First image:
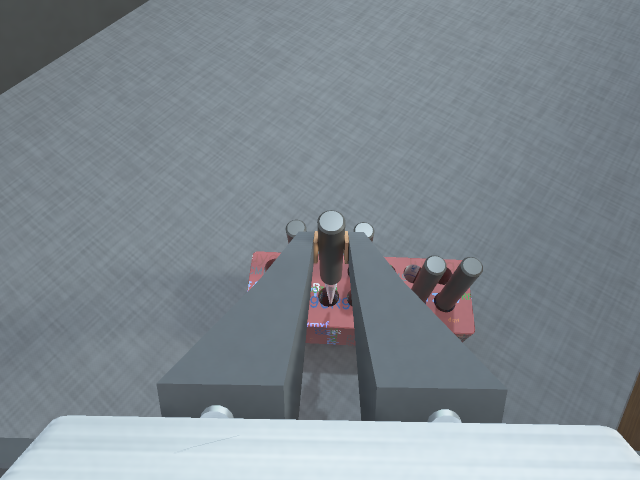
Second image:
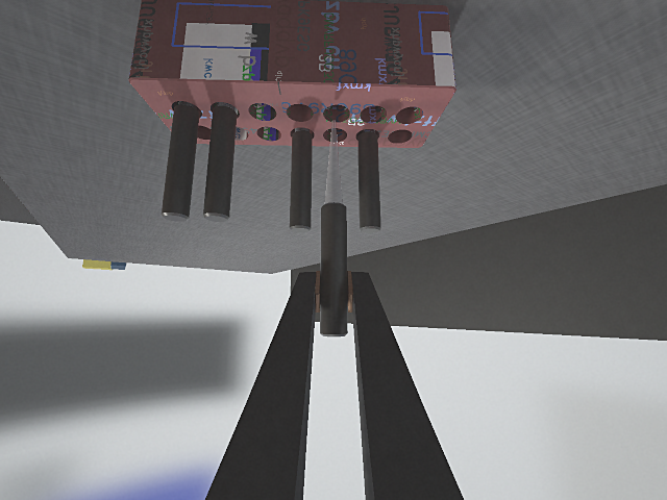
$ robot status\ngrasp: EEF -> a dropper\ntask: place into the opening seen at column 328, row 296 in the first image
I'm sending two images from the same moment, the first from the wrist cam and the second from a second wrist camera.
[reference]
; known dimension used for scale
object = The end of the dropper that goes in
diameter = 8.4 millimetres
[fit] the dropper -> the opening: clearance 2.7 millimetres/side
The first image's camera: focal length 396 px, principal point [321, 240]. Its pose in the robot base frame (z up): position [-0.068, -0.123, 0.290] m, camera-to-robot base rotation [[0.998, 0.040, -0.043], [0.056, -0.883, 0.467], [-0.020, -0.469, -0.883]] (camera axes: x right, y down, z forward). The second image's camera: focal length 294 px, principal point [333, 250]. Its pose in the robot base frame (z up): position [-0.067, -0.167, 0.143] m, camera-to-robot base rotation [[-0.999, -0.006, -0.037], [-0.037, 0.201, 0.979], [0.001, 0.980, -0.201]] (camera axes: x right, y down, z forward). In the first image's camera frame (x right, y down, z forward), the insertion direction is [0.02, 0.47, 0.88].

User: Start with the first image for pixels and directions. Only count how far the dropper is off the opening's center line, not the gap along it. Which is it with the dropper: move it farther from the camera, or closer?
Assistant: Move it farther from the camera, 7 mm.

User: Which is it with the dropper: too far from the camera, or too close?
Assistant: Too close to the camera, 7 mm.
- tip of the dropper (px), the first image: [330, 302]
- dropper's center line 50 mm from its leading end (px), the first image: [331, 270]
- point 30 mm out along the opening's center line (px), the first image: [328, 278]
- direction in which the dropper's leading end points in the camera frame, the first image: [0.02, 0.47, 0.88]
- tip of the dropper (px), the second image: [333, 121]
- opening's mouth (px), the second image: [336, 114]
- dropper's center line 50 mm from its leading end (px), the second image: [333, 221]
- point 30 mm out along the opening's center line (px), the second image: [336, 168]
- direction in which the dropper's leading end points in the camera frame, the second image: [0.00, -0.98, 0.20]
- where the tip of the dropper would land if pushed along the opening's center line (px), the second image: [333, 104]
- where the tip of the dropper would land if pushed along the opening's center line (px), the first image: [330, 307]
